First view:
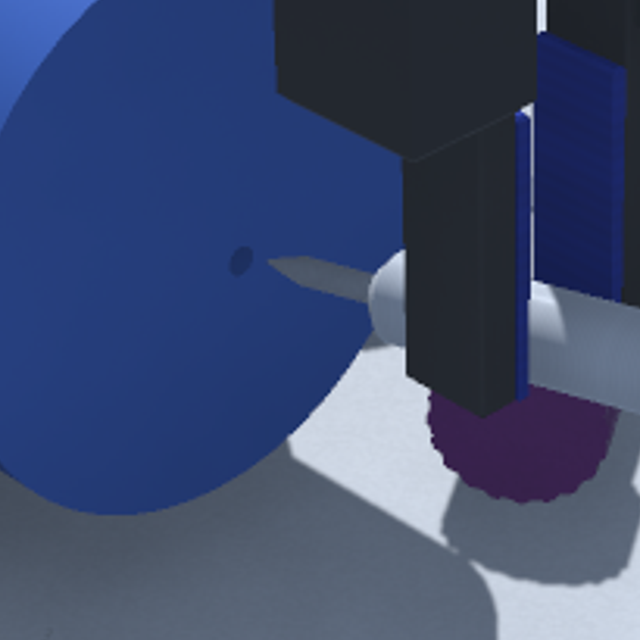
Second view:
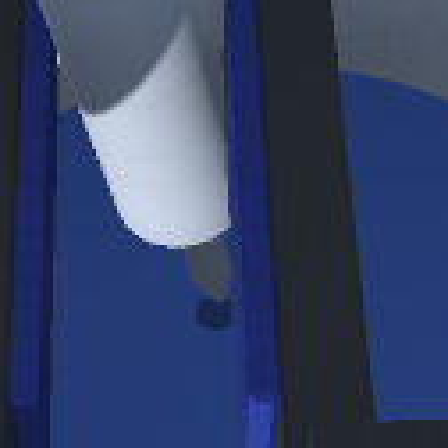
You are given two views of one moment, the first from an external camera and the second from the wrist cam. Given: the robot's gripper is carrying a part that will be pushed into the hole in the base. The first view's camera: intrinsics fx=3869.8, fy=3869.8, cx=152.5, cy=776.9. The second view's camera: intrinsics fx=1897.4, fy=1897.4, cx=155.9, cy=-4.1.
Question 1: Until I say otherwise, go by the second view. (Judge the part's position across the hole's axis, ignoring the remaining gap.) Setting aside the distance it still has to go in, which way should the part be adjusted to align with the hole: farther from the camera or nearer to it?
Farther
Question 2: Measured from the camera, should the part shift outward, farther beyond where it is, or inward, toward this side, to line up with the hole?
Outward
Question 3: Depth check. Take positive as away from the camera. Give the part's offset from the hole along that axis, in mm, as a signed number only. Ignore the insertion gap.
-1.8
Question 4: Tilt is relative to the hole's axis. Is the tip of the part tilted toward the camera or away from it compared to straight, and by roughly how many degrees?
Away from the camera, 5.8°
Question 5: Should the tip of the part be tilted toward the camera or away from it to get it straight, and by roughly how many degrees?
Toward the camera, 5.8°
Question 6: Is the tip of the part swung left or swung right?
It's swung right.
